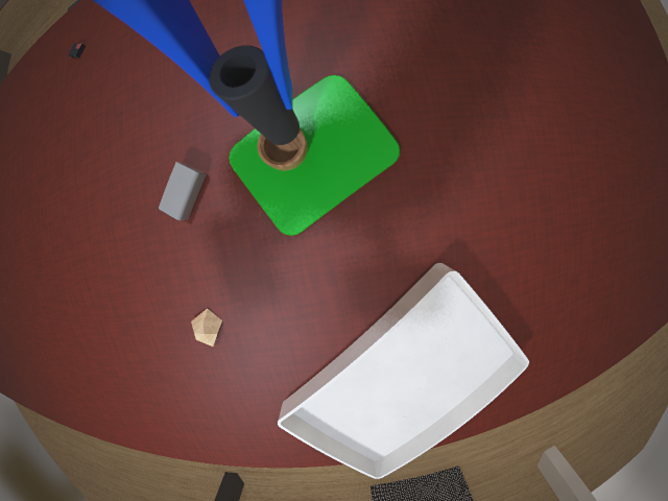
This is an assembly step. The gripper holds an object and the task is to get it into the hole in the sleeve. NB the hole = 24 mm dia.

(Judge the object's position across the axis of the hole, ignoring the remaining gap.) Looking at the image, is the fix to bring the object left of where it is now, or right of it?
The fix is to bring it left.
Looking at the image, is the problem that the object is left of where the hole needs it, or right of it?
It's right of it.
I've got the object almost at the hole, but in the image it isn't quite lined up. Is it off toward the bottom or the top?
top
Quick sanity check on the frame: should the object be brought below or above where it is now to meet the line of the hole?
Below
